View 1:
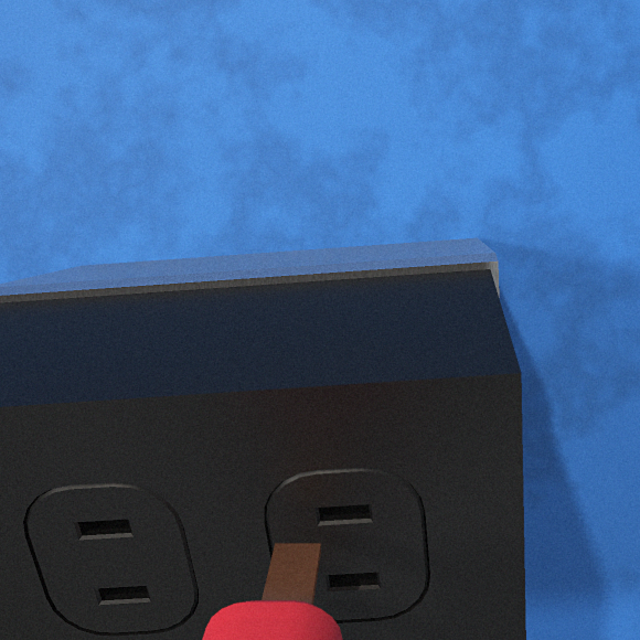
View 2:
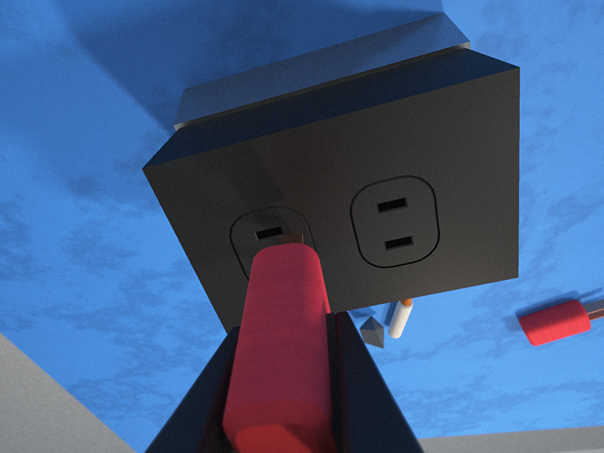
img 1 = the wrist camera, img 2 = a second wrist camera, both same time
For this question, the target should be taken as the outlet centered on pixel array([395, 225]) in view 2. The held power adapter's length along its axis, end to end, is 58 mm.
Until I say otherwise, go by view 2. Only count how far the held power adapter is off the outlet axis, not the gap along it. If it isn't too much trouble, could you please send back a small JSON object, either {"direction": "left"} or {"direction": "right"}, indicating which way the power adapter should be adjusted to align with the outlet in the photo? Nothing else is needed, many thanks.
{"direction": "right"}
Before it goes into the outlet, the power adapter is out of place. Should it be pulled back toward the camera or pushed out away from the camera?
Pulled back
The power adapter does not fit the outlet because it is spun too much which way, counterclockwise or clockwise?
clockwise
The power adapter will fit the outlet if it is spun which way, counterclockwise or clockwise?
counterclockwise
